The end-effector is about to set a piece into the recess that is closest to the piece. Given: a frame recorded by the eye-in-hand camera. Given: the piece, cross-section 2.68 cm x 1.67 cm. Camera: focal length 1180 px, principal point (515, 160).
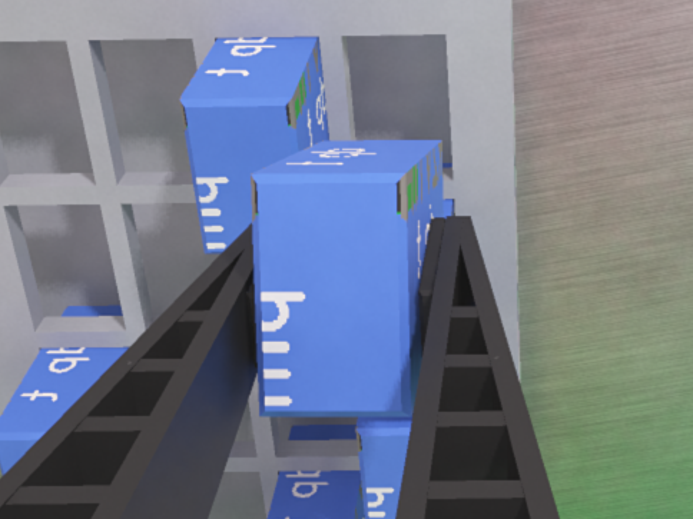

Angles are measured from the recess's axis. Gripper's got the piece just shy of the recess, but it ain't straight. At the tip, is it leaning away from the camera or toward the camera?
Away

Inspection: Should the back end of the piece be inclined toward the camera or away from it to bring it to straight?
The back end should be inclined 20° away from the camera.

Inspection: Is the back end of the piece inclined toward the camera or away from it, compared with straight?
The back end is inclined 20° toward the camera.

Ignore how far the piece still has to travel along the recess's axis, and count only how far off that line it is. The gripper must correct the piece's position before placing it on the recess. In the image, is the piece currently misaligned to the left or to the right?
To the right

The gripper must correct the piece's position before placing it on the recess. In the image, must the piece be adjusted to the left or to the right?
To the left

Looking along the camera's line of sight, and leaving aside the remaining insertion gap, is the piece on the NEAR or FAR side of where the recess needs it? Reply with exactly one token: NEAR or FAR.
FAR

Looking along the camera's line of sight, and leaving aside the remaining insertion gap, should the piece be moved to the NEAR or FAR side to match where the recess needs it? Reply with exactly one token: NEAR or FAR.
NEAR

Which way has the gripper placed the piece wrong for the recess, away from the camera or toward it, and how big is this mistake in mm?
Away from the camera, 0.7 mm.

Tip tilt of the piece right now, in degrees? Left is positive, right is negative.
-7°

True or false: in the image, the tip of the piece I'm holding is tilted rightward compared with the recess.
True
